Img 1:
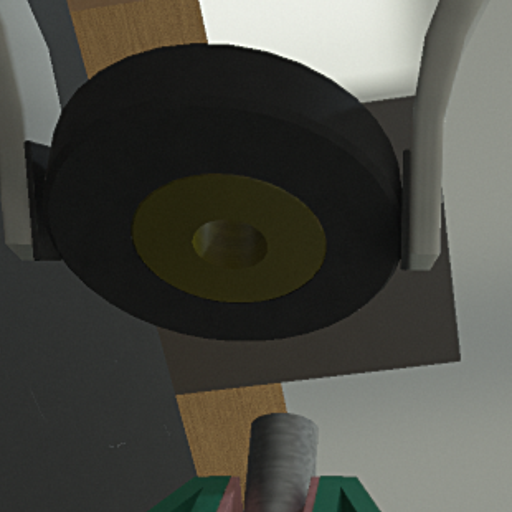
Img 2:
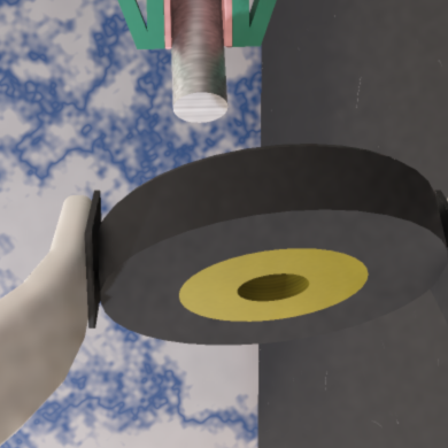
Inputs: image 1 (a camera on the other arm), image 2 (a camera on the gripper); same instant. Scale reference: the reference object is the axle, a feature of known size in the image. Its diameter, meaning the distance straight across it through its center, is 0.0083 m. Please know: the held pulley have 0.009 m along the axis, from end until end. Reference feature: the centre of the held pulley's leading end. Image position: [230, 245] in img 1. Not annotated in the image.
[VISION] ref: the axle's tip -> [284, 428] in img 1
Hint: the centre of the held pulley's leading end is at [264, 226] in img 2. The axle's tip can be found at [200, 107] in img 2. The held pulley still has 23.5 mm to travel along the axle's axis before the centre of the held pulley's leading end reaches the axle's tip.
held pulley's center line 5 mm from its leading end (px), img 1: [232, 216]
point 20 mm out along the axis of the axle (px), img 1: [294, 297]
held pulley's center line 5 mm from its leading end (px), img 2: [269, 260]
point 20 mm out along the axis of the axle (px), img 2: [205, 225]
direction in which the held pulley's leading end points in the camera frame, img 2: [-0.09, -0.90, 0.44]
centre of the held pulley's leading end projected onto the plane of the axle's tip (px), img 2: [253, 82]
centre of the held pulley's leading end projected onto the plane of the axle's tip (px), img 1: [212, 403]
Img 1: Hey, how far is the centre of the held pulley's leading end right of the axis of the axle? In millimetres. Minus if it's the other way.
-8.9
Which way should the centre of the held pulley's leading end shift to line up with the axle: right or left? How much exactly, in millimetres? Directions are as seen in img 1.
8.9 mm right
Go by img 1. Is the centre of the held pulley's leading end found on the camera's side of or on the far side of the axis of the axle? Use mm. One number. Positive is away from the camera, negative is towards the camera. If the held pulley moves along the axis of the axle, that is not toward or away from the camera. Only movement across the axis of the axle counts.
-4.6
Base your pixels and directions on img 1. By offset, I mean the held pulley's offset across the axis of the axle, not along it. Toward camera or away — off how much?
4.6 mm toward the camera.
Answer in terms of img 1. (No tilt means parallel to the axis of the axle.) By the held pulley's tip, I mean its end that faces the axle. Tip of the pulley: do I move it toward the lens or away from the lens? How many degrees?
Away from the lens, 2°
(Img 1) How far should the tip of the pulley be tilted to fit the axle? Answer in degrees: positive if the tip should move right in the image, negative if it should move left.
-3°
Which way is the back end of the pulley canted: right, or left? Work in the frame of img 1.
It's canted left.
